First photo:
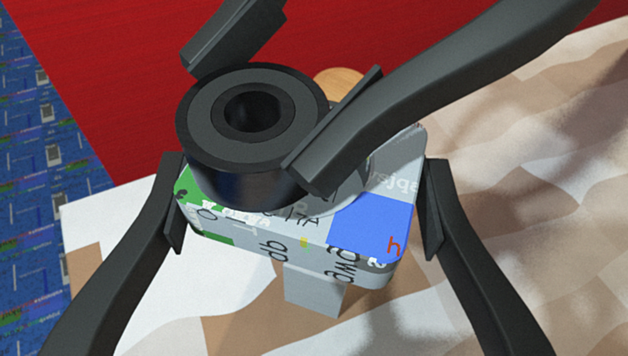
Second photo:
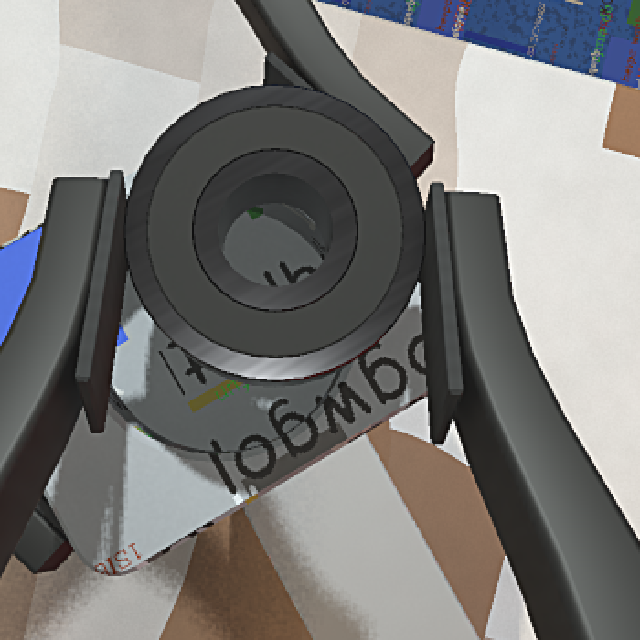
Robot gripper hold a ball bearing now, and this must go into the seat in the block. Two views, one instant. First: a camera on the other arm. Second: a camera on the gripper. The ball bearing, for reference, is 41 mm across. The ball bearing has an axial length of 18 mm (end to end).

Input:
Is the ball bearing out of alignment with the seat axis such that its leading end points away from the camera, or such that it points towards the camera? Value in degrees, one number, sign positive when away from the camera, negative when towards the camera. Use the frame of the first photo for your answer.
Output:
0
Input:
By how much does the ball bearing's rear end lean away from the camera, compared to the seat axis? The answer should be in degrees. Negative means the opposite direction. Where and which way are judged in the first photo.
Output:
0
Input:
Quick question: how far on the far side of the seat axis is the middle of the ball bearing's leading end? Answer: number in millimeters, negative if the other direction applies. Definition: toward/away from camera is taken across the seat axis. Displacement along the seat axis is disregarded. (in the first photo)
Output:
1.5
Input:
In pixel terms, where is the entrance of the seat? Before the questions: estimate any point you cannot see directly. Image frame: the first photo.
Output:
(302, 156)
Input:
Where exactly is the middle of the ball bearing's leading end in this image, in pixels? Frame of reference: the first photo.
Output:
(259, 154)
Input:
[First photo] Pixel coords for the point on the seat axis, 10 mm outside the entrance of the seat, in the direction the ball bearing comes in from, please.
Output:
(302, 134)
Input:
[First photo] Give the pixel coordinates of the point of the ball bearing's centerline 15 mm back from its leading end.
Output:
(254, 119)
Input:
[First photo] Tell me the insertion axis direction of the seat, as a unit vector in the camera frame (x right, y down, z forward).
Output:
[-0.01, 0.58, 0.82]
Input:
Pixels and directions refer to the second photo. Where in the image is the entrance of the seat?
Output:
(216, 314)
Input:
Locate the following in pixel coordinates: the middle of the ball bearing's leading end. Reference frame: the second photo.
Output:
(274, 252)
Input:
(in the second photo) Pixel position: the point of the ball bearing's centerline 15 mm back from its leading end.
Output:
(275, 233)
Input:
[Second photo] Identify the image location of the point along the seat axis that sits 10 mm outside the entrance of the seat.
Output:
(213, 306)
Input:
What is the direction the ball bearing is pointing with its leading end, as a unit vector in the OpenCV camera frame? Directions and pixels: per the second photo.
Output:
[-0.02, 0.16, 0.99]
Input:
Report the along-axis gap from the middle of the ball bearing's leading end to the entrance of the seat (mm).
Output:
0.9 mm
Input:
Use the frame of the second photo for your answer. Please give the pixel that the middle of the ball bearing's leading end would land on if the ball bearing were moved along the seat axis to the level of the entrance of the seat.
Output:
(274, 253)
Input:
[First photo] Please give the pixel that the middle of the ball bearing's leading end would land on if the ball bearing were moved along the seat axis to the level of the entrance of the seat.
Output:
(259, 155)
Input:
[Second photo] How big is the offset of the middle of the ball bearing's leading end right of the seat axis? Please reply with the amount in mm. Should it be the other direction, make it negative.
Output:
8.7
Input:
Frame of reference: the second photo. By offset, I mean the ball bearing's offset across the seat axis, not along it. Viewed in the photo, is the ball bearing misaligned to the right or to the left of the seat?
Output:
Right
